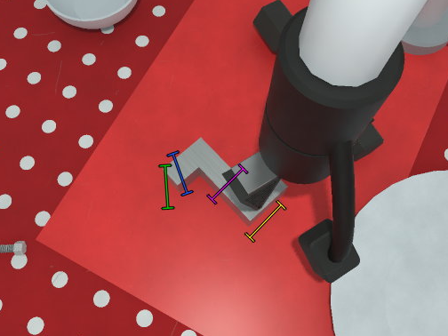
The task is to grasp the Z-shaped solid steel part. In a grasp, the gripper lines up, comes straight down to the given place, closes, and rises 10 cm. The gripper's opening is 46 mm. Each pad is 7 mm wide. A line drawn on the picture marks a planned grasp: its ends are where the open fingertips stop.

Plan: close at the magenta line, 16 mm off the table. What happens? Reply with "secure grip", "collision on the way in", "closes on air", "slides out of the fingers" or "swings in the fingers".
secure grip
